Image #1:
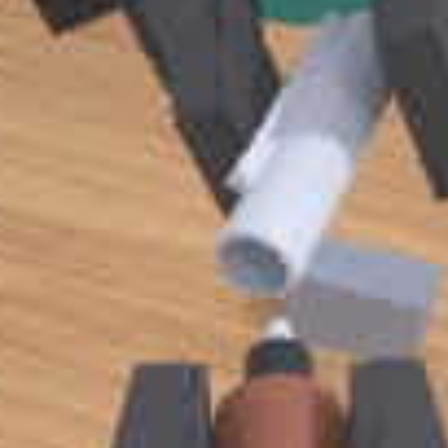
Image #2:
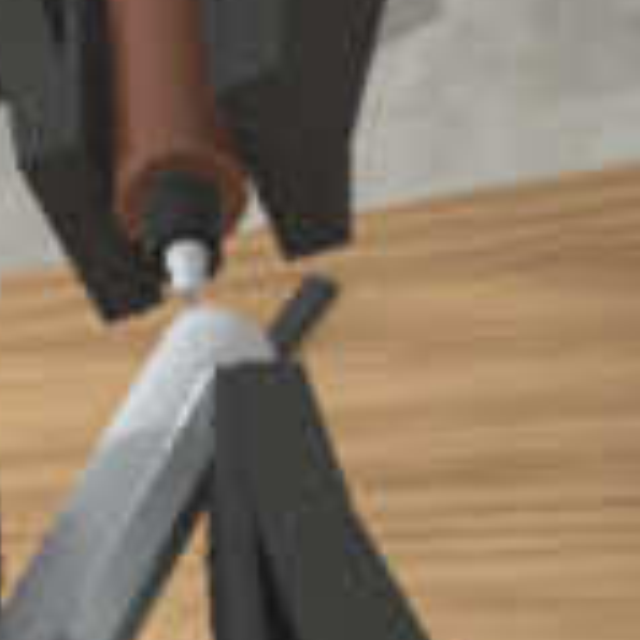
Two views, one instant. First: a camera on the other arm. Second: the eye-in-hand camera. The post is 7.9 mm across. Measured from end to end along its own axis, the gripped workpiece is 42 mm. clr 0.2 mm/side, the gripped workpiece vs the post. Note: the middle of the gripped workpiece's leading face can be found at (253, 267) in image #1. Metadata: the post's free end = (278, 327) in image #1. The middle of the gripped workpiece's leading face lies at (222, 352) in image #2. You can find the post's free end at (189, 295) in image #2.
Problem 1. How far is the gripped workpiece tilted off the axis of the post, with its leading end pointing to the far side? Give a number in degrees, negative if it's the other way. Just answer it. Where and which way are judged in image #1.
9
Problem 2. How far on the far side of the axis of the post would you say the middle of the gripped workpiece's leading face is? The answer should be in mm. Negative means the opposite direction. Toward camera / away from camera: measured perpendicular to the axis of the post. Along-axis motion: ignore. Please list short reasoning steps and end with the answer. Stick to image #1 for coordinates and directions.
Image #1: leading end at (253, 267), post at (278, 327)
Image #2: leading end at (222, 352), post at (189, 295)
Let g be the gap along the axis, d the offset away from image #1's camera, and s the offset to the right in image #1
s ≈ -2.7 mm
In image #1 it looks 6.8 mm out along the axis: 0.63 g - 0.77 d - 0.01 s = 6.8
In image #2 it looks 5.2 mm out along the axis: 0.62 g + 0.74 d + 0.24 s = 5.2
Solving: g = 10.1 mm, d = -0.5 mm
Answer: -0.5
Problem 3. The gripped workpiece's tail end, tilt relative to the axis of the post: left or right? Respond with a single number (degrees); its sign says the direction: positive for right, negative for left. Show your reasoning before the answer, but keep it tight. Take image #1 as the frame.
Leading end at (253, 267)
30 mm back along its center line: (343, 103)
If it were straight, that would be at (253, 123)
The difference has a component of 88.5 px right
At about 7.94 px/mm, that's 88.5 / 7.94 = 11.1 mm
Its tail end leans asin(11.1 / 30) = 22° that way, so its leading end points left
Answer: 22
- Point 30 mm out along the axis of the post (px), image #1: (275, 171)
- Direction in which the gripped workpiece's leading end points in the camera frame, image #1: [-0.36, 0.77, -0.53]
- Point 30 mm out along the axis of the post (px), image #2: (209, 525)
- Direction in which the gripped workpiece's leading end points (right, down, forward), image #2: [0.41, -0.67, 0.62]
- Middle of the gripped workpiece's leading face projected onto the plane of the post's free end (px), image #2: (215, 282)
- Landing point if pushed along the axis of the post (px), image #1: (253, 323)
